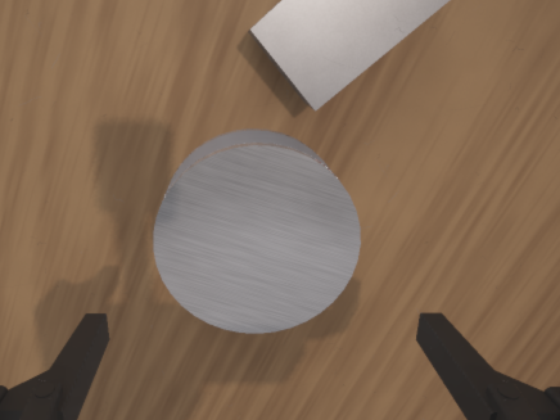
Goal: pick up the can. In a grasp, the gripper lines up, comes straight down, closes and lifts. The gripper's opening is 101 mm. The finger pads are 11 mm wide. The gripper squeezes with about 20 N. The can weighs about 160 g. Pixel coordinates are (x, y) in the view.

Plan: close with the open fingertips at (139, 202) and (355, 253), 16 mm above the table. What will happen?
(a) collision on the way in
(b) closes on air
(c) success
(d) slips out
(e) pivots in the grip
c
